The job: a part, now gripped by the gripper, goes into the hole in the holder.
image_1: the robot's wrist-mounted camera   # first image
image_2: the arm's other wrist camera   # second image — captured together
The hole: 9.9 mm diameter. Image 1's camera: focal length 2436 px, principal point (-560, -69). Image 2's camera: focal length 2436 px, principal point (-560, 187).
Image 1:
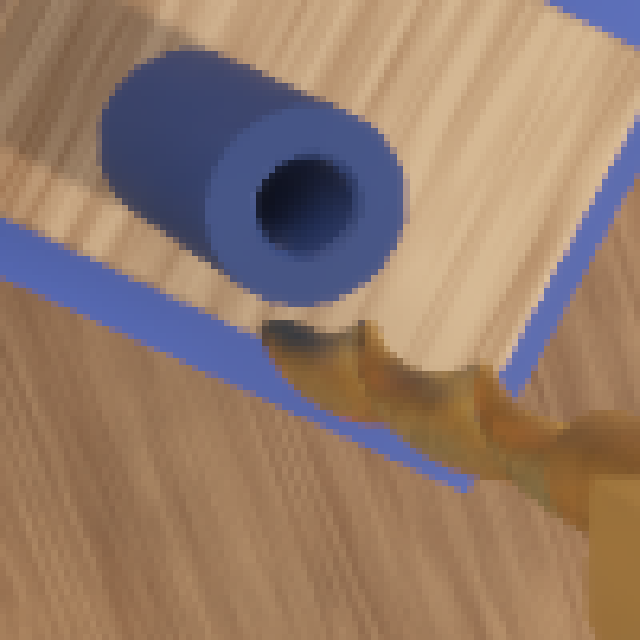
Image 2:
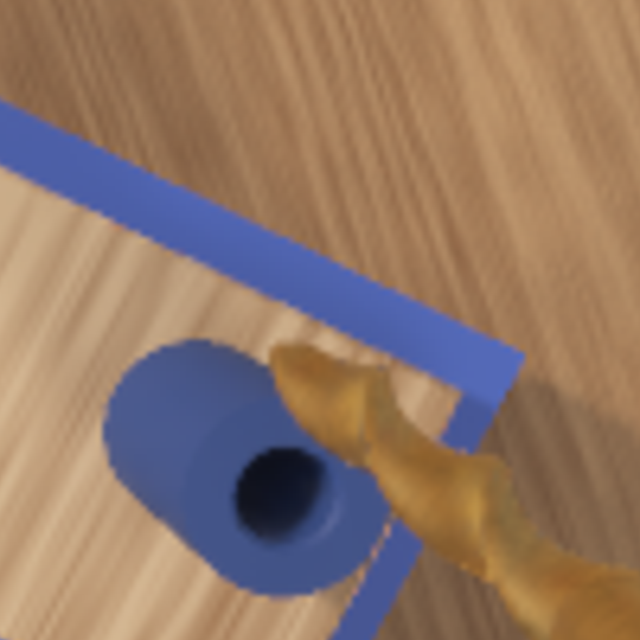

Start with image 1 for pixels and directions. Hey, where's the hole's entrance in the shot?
(306, 206)
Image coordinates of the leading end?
(303, 347)
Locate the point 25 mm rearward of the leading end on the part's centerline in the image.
(409, 390)
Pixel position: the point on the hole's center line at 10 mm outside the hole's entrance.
(350, 231)
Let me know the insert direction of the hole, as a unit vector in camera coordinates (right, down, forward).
[-0.06, -0.12, 0.99]
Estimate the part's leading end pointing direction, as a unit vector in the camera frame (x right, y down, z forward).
[-0.02, 0.02, 1.00]
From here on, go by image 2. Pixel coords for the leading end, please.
(311, 368)
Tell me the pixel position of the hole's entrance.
(287, 497)
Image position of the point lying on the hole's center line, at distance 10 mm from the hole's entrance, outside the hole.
(320, 521)
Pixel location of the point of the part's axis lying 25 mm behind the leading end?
(416, 460)
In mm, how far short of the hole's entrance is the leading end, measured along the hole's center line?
2.9 mm
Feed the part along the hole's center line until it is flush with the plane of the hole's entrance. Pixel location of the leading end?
(301, 363)
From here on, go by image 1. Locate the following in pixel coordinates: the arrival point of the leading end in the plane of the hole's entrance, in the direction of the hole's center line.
(291, 338)
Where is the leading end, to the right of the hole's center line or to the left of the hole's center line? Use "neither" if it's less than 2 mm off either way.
neither
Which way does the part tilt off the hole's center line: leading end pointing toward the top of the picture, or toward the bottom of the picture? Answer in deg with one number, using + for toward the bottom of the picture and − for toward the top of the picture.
8
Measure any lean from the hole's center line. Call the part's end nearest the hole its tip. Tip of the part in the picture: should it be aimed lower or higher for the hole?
higher
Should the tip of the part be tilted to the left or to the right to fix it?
The tip should be tilted to the left.
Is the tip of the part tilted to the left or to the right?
The tip is tilted to the right.
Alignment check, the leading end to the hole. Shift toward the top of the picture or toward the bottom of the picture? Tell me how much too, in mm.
13.5 mm up
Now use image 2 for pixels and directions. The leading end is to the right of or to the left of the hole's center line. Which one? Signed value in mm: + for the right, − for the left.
0.9
